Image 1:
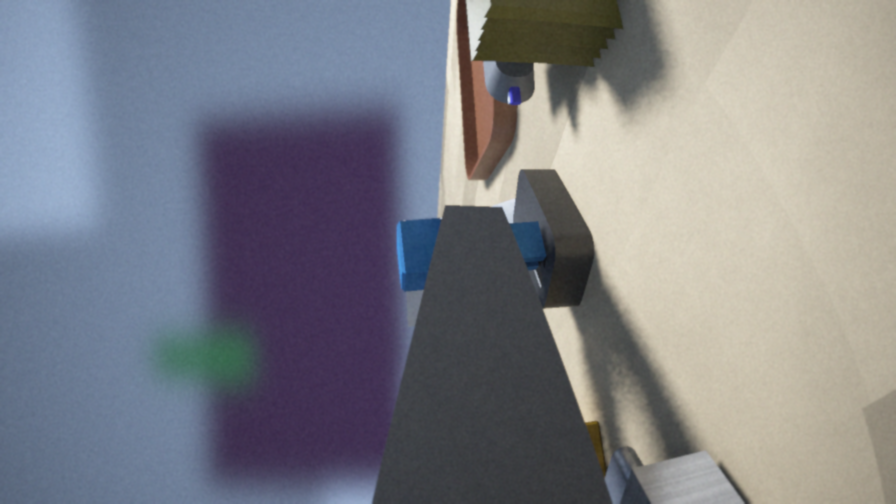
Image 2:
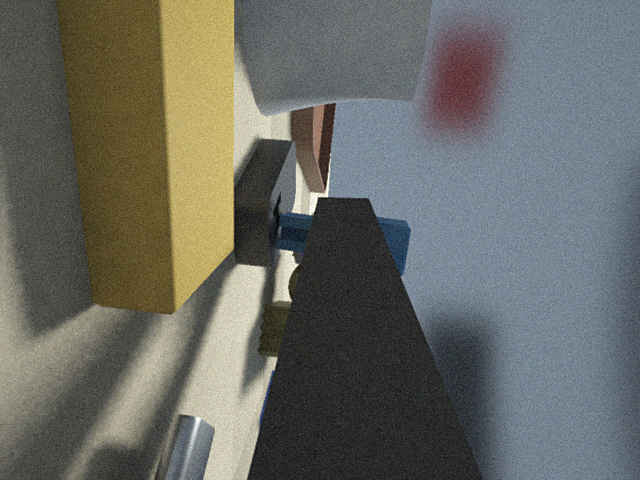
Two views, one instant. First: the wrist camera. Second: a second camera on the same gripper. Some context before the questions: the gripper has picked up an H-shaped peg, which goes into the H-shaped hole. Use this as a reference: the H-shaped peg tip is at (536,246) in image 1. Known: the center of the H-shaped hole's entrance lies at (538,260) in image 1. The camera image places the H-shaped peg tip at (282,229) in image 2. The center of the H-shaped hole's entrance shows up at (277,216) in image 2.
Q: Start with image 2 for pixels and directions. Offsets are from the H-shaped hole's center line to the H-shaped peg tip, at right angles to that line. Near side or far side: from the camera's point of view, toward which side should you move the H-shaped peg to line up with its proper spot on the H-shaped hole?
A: Near side
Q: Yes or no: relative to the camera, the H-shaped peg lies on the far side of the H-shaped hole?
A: Yes
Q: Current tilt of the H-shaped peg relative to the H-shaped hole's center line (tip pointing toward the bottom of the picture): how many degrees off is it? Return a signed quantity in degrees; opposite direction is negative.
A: -3
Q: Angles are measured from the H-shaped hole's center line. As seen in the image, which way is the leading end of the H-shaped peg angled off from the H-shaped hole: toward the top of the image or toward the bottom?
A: top
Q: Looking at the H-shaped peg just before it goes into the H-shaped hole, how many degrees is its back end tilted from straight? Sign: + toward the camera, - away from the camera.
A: +3°
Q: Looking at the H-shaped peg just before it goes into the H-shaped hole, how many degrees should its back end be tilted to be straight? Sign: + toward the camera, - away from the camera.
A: -3°
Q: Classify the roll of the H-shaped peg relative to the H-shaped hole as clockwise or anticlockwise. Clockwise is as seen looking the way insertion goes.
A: clockwise
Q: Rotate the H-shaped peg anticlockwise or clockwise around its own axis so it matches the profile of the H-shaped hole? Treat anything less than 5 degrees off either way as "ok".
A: anticlockwise
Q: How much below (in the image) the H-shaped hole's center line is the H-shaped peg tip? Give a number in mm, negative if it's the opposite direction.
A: 5.0
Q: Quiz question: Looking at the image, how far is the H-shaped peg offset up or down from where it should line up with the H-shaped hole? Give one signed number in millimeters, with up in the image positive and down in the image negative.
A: -5.0 mm
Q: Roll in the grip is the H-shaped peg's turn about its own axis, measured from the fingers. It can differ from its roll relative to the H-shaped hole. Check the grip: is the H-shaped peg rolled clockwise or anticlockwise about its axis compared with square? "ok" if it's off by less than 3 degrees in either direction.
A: clockwise
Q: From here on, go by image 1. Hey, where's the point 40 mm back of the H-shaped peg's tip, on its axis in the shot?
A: (419,255)
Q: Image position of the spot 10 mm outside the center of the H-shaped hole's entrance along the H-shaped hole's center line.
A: (511,261)
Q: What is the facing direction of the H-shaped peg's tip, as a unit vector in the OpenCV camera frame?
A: [0.99, -0.08, 0.15]
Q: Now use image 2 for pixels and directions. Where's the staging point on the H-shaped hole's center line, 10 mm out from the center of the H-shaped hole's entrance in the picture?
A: (304,218)
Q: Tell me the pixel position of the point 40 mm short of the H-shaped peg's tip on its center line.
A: (387,245)
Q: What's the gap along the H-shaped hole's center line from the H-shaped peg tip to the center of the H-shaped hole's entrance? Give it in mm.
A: 1.6 mm
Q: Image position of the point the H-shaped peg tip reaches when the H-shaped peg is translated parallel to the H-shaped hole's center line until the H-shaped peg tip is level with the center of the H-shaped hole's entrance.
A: (278,229)
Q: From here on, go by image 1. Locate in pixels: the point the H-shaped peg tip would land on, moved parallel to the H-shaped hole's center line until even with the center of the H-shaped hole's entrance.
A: (541,245)
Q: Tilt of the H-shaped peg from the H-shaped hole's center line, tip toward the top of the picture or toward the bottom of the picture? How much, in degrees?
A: up, 3 degrees
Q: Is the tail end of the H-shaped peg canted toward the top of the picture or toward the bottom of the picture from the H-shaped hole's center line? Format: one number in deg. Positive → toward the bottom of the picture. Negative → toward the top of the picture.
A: 3
